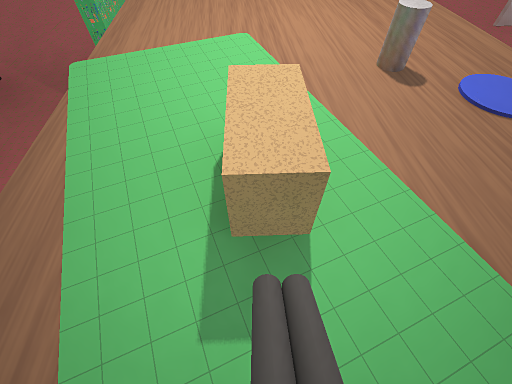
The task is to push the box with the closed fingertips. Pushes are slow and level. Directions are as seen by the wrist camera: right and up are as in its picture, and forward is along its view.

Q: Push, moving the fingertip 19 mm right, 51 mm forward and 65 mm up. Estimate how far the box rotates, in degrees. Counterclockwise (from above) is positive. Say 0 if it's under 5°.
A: 9
